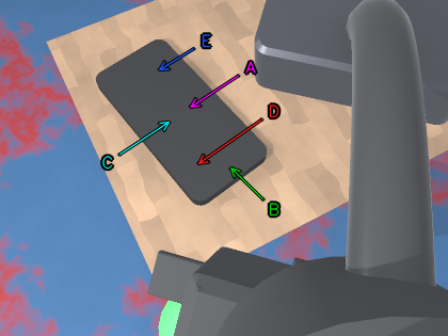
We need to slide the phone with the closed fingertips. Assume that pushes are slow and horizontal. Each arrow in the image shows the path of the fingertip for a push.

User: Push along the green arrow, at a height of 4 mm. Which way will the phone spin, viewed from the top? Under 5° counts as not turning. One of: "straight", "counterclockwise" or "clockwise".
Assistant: straight
